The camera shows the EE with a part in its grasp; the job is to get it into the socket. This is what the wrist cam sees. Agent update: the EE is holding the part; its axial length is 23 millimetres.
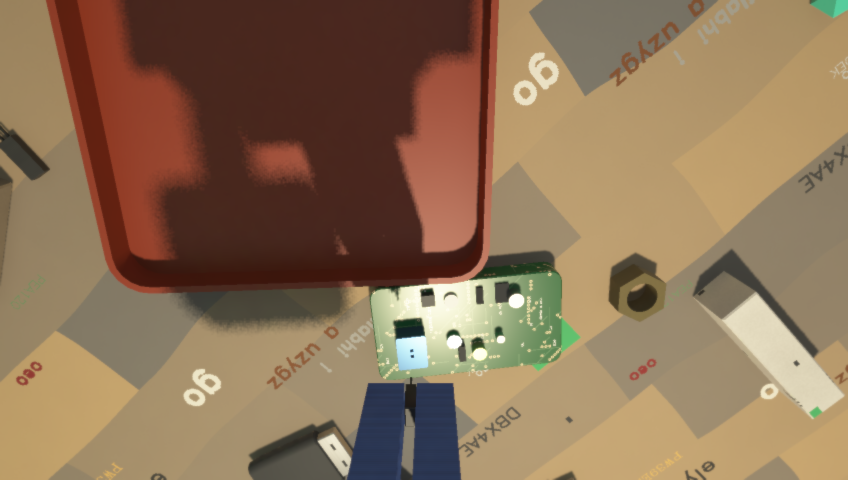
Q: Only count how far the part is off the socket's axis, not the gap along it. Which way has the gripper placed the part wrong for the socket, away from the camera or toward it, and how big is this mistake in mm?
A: Toward the camera, 5 mm.
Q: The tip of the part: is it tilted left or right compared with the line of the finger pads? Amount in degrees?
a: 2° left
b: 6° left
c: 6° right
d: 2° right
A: a
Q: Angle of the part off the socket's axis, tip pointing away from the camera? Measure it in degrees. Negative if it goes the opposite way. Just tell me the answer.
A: +9
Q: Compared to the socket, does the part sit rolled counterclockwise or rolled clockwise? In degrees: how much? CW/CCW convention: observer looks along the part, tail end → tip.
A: Unclear from this view: probably between 22° clockwise and 10° counterclockwise. A closer look or another angle would help.
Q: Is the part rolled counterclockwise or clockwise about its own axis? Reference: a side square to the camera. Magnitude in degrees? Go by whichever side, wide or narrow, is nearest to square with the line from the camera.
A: Can't tell exactly from this view: somewhere between 12° clockwise and 20° counterclockwise. I'd look again from closer, or from another side.
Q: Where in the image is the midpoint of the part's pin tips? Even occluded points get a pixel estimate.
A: [411, 381]
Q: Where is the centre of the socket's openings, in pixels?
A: [412, 353]
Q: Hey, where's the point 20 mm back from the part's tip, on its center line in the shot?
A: [410, 412]
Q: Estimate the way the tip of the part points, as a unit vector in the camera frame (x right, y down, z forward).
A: [-0.03, -0.19, 0.98]
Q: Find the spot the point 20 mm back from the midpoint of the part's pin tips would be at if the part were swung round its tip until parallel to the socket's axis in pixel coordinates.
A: [413, 421]
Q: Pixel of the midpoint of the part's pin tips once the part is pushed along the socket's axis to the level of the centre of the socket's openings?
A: [408, 342]
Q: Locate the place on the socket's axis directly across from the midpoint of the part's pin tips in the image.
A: [415, 393]
